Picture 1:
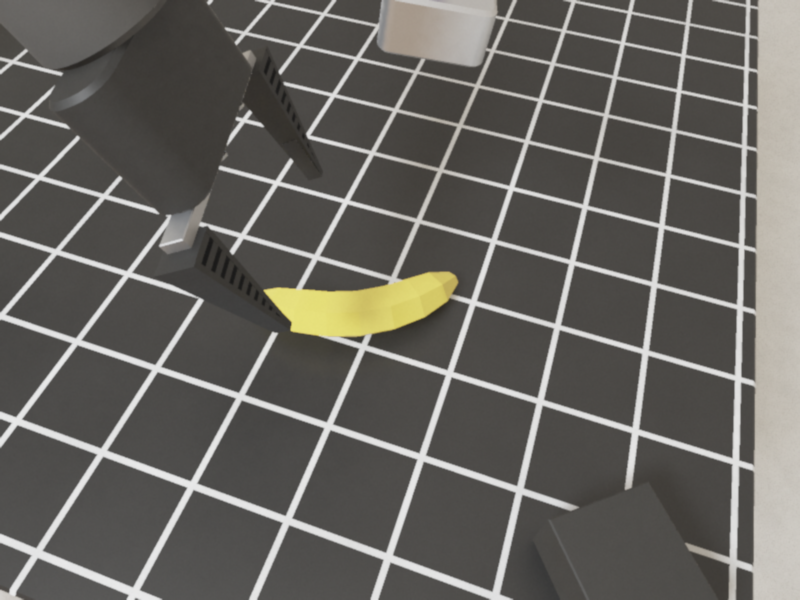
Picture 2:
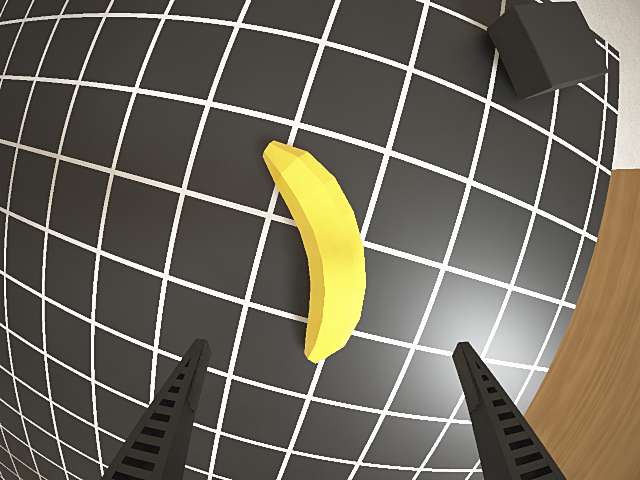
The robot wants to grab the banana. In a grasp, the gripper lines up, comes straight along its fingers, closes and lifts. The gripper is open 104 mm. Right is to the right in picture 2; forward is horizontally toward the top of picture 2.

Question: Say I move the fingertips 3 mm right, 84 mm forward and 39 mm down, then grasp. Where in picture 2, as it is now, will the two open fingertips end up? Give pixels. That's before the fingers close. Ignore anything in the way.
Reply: (232, 150) and (439, 158)

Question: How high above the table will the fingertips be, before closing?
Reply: 35 mm

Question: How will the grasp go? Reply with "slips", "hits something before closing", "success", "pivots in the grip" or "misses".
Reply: misses

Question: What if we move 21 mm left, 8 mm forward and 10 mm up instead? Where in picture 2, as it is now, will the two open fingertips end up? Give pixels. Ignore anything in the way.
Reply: (152, 334) and (418, 345)

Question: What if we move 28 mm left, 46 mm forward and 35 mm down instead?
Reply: (172, 228) and (382, 233)

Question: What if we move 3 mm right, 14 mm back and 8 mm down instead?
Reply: (225, 366) and (450, 366)

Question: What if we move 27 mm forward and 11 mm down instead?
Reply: (211, 277) and (451, 282)
